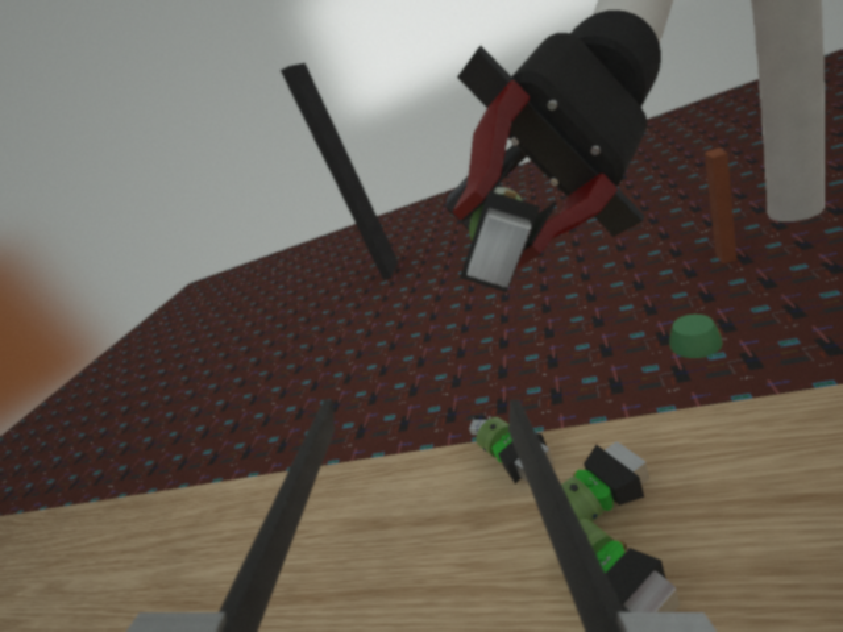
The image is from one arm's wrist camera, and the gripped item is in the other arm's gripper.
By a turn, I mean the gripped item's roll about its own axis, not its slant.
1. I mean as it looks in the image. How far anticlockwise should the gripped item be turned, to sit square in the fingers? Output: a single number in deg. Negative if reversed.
-26.0
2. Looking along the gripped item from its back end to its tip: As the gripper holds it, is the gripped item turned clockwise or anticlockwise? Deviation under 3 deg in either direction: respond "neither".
clockwise
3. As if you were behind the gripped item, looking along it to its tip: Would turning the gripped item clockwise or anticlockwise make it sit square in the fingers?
anticlockwise
